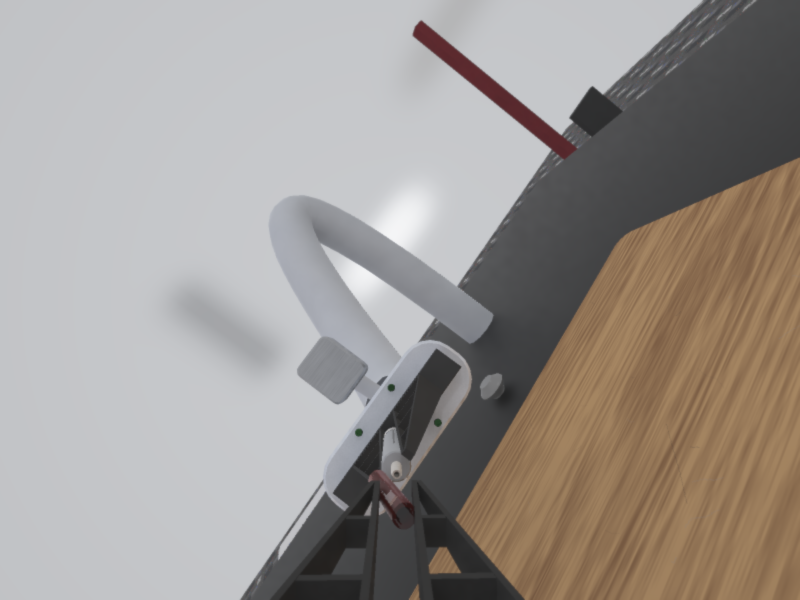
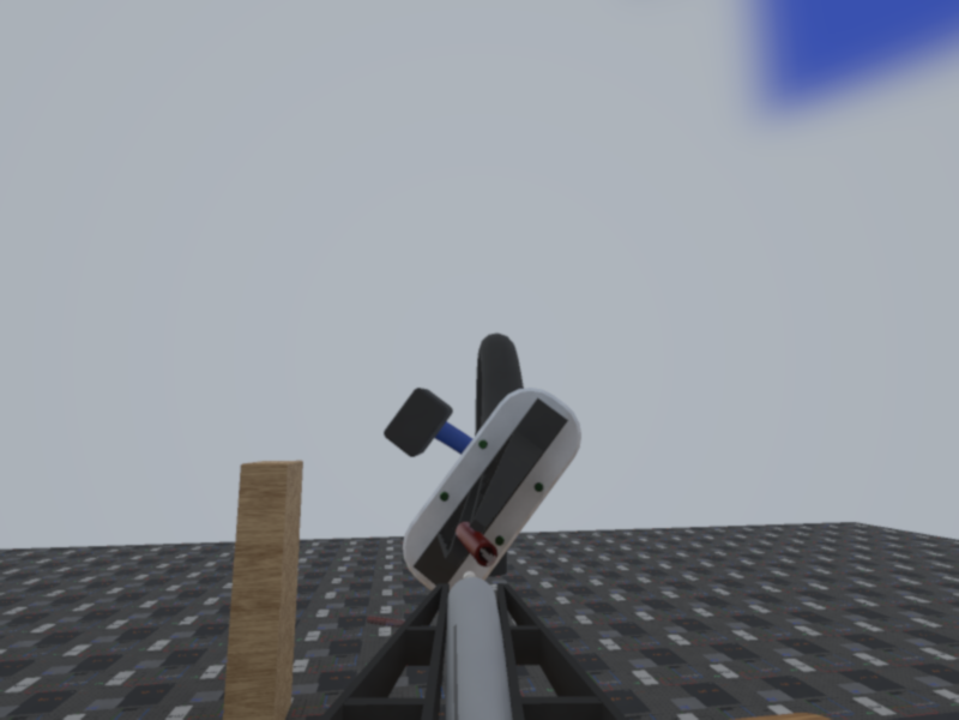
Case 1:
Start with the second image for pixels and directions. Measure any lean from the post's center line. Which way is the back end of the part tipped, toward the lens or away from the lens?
Away from the lens

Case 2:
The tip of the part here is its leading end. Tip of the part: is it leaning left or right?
Right.

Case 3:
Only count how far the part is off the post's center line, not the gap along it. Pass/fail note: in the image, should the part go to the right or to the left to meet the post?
To the left

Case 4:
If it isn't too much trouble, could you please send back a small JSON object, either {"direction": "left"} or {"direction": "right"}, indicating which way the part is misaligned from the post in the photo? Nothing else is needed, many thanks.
{"direction": "right"}

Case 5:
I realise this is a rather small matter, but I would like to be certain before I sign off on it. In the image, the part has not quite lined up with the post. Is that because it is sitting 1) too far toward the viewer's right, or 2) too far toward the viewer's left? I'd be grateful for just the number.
1

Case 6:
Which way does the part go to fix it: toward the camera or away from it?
Away from the camera, 4 mm.

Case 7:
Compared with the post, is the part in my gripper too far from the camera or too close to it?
It's too close to the camera.
